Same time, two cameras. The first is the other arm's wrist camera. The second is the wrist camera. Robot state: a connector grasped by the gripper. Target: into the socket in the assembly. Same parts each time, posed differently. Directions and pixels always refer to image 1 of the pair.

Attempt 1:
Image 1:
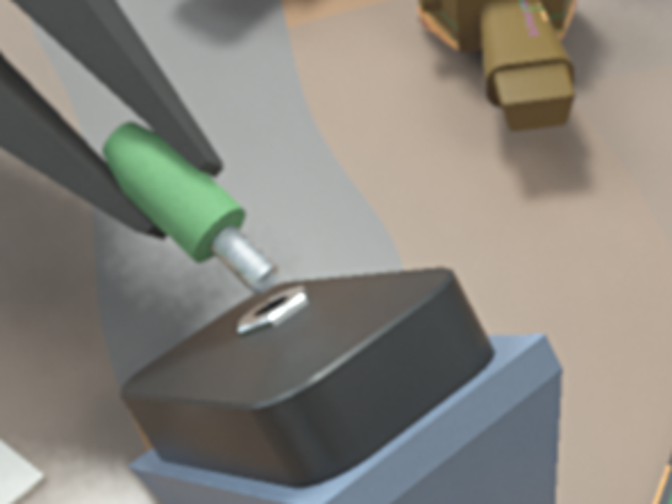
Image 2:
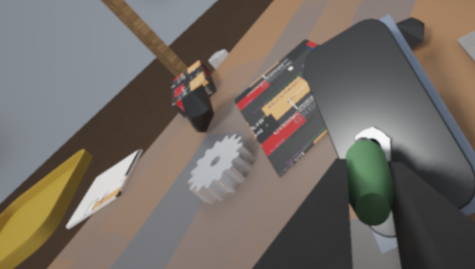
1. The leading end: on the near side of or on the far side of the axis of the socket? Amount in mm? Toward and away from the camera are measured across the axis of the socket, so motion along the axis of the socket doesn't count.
near side, 1 mm
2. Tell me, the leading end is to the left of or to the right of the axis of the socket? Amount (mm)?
right, 2 mm
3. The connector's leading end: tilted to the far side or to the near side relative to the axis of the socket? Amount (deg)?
near side, 28.9°
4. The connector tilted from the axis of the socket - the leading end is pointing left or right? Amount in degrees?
right, 15.6°

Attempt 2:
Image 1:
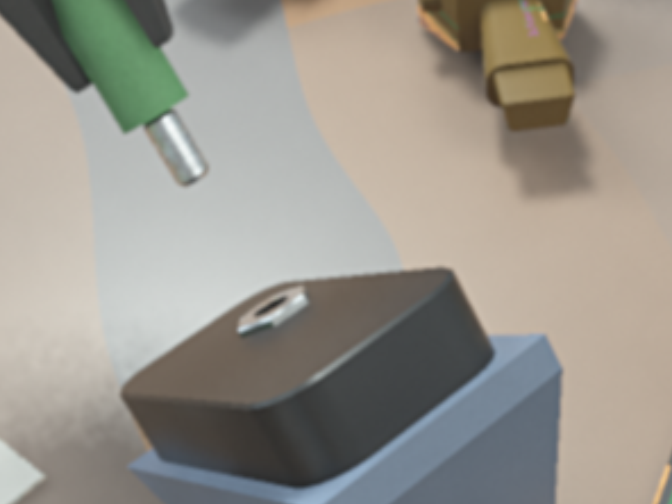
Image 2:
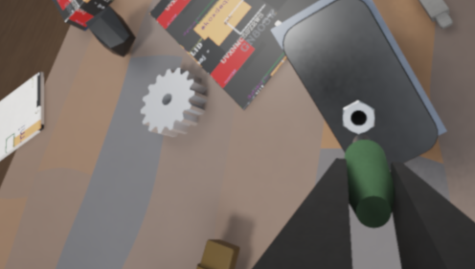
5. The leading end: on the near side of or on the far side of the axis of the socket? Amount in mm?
near side, 1 mm
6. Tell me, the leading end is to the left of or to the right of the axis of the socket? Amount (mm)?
0 mm
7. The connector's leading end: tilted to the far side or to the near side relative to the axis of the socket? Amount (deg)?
far side, 0.2°
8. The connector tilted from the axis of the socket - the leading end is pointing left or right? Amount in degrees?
right, 1.2°
